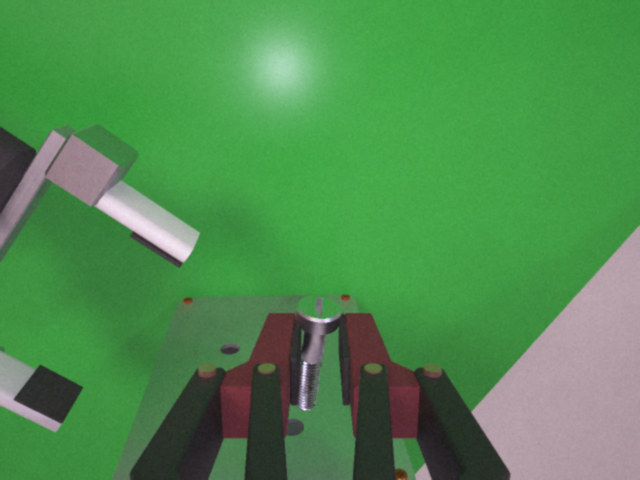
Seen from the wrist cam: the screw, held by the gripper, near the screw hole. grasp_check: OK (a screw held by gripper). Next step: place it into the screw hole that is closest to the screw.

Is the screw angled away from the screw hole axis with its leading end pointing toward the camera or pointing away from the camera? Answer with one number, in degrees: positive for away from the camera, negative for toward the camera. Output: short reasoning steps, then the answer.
Leading end at [305, 402]
30 mm back along its center line: [314, 338]
If it were straight, that would be at [306, 332]
The difference has a component of 5.0 px toward the camera
At about 1.53 px/mm, that's 5.0 / 1.53 = 3.3 mm
Its tail end leans asin(3.3 / 30) = 6° that way, so its leading end points away from the camera
Final answer: 6
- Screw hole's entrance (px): [291, 427]
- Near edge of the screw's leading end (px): [305, 410]
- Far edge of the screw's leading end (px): [305, 395]
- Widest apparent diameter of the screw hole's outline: 24 px
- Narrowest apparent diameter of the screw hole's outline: 17 px
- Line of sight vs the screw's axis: 45°
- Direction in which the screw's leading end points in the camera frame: [-0.12, 0.89, 0.45]
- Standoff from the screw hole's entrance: 11.2 mm
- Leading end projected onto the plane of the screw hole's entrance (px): [304, 427]
